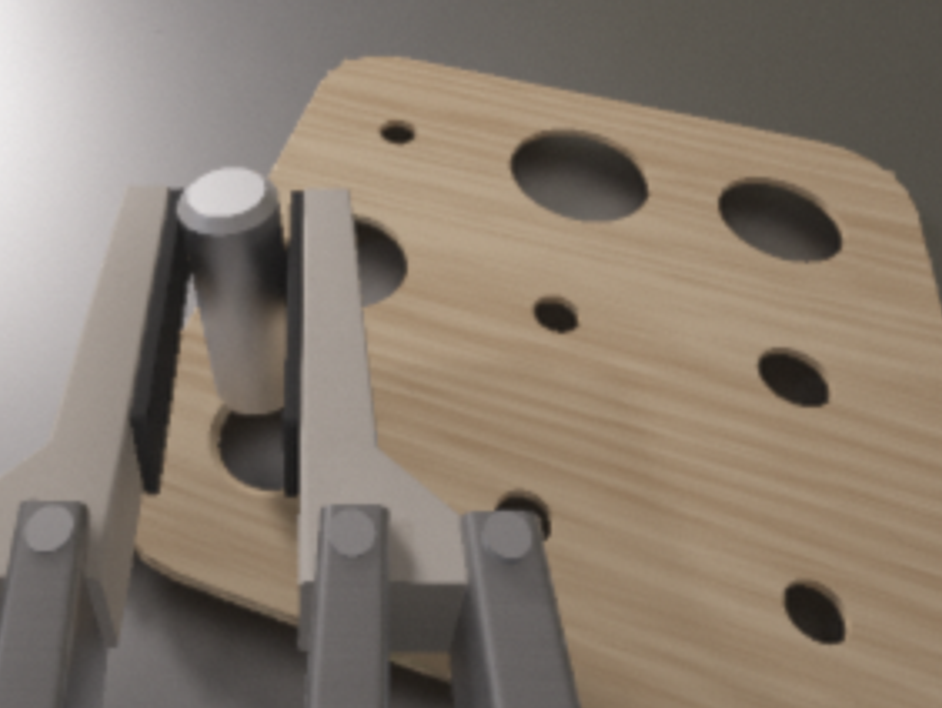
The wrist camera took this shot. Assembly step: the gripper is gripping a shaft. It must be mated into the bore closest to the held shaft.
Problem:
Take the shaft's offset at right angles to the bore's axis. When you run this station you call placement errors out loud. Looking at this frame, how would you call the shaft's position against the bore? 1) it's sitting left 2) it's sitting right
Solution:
1
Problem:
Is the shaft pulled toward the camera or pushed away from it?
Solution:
pushed
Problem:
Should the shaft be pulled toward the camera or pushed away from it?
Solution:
pulled
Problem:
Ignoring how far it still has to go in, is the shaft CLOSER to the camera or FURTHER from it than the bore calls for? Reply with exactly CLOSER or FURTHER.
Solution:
FURTHER
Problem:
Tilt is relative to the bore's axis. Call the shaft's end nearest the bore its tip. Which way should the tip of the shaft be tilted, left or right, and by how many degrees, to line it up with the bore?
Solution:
Left, 6 degrees
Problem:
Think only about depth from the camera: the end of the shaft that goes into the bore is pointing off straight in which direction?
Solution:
Toward the camera
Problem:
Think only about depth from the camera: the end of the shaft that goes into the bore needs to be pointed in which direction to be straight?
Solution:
Away from the camera
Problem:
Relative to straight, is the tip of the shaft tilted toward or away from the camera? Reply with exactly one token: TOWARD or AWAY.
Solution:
TOWARD
